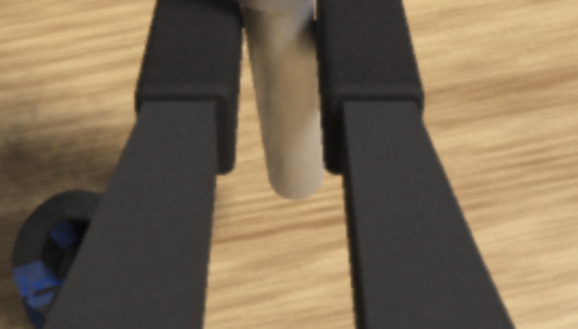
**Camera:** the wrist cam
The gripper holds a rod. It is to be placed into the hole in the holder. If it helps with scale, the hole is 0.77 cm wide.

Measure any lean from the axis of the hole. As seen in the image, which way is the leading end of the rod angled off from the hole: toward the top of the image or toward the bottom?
bottom

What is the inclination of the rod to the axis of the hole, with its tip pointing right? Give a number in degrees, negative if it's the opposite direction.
3

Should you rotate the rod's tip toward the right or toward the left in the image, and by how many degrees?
Toward the left, 3°

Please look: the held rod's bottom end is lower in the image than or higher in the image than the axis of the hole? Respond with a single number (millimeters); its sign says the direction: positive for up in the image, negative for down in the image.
7

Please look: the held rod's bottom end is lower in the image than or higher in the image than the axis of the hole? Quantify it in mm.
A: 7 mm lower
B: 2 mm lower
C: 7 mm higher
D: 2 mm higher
C

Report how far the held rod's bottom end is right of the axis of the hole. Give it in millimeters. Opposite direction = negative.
29

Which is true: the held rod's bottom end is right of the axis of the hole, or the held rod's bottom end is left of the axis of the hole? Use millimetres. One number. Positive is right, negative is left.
29
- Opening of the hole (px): (70, 250)
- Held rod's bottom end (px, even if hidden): (296, 174)
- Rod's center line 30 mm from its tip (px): (282, 46)
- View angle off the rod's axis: 24°
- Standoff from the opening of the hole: 7 mm
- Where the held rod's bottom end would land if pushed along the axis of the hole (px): (295, 190)
